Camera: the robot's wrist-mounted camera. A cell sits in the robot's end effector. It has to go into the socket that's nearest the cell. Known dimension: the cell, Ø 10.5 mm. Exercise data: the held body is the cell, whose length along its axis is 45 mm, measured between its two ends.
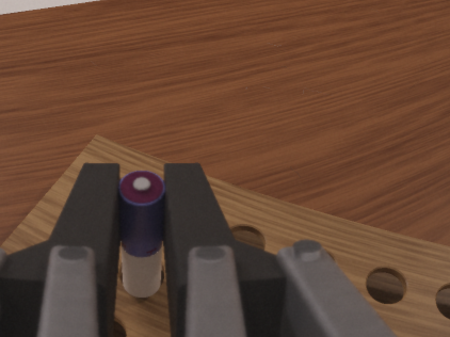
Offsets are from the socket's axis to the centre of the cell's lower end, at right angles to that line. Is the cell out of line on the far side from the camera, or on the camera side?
On the camera side, 4.7 mm.
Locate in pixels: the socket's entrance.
(142, 272)
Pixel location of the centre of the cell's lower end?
(141, 282)
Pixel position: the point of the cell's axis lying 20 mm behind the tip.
(141, 245)
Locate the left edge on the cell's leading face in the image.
(123, 282)
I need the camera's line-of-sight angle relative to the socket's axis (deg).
30
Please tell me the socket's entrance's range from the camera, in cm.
16.2 cm
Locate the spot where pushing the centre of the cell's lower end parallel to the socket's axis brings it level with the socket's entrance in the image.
(141, 286)
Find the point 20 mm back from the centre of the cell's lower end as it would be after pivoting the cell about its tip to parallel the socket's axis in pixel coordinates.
(141, 245)
